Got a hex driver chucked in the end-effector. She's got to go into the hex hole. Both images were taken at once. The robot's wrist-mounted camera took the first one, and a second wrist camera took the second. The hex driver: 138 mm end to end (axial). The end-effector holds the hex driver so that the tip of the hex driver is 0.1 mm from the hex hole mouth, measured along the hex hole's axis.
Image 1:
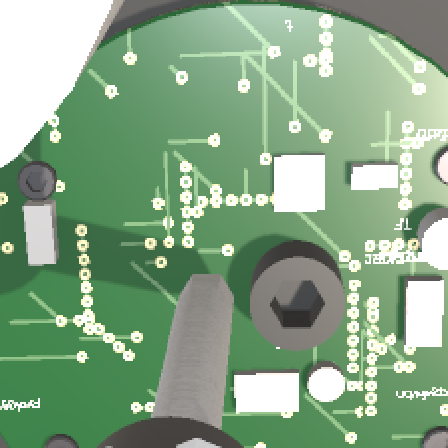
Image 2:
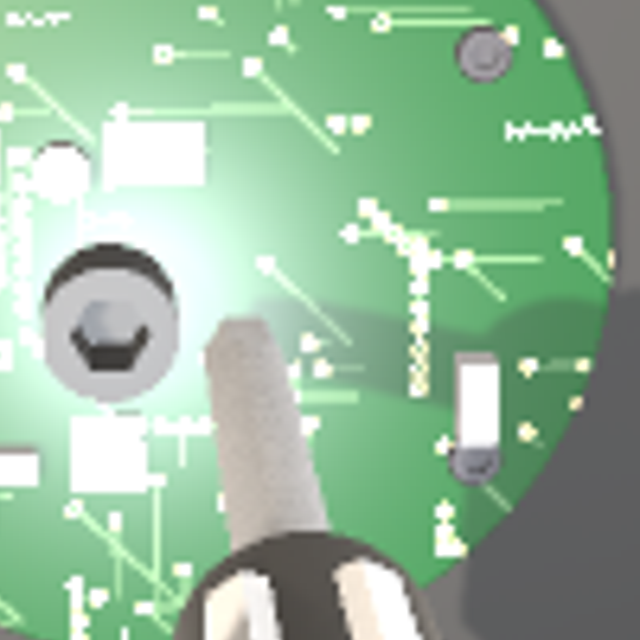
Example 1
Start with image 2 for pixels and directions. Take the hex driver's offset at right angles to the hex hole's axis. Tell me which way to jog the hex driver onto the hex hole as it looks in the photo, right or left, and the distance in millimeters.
Left, 13.2 millimeters
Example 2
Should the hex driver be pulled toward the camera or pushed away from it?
pulled
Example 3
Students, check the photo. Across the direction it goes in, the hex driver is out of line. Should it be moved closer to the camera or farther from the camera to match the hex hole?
Closer
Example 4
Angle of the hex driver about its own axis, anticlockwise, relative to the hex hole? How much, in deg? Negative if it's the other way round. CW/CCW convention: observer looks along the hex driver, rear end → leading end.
-3
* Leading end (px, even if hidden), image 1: [206, 295]
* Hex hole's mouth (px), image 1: [297, 304]
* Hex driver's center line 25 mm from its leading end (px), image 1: [198, 346]
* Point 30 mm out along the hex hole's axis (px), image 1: [301, 368]
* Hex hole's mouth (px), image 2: [110, 336]
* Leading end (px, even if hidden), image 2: [242, 349]
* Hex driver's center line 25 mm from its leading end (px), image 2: [257, 426]
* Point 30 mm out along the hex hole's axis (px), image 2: [111, 428]
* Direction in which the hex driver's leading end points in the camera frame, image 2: [-0.08, -0.34, 0.94]
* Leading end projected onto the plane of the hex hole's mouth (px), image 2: [242, 349]
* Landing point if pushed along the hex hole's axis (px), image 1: [206, 295]
